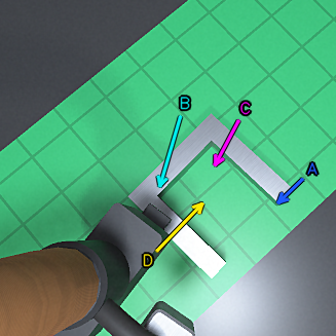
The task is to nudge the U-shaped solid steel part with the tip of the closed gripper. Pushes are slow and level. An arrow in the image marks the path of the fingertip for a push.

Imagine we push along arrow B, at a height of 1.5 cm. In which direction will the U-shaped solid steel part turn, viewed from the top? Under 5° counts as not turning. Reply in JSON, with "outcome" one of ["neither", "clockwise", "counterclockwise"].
{"outcome": "counterclockwise"}
